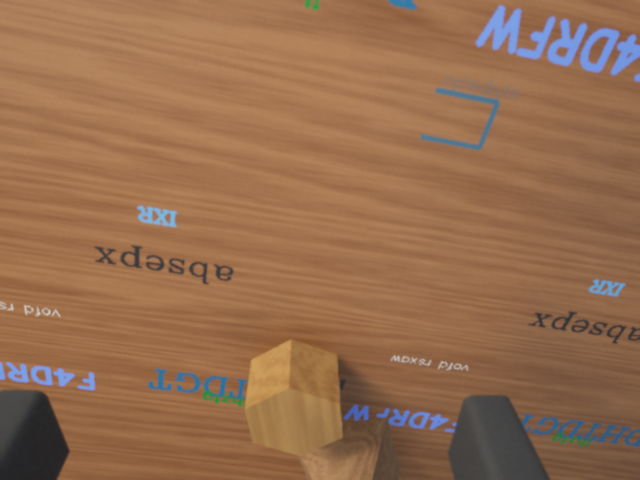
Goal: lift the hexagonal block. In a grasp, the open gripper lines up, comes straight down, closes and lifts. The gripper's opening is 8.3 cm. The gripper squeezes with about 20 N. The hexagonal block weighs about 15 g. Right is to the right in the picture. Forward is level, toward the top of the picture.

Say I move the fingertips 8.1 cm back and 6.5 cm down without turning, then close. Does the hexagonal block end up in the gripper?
Yes.

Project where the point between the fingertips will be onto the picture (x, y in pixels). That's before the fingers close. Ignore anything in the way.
(288, 413)

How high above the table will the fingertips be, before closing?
1.0 cm
